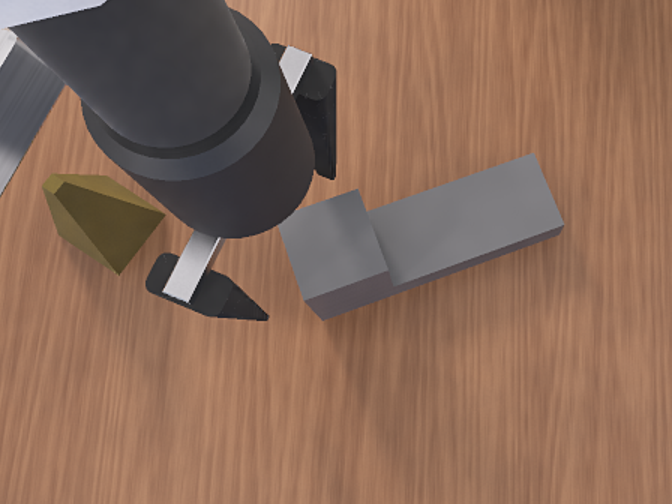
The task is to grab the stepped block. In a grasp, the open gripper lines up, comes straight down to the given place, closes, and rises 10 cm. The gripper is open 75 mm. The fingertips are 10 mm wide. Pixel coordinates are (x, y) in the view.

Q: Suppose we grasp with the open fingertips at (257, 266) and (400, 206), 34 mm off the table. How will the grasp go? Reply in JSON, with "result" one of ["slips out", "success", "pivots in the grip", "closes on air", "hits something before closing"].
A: {"result": "success"}
